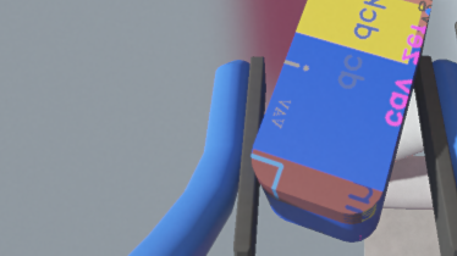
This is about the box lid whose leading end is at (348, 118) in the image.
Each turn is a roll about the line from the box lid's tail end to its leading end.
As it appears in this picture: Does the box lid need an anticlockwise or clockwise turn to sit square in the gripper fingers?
Anticlockwise
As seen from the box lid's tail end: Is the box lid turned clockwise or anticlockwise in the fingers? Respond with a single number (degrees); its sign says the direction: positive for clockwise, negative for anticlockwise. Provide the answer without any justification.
19
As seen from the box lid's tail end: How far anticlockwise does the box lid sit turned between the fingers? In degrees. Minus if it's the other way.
-19
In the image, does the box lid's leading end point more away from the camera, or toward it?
Away
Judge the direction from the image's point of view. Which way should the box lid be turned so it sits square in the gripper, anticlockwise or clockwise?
Anticlockwise
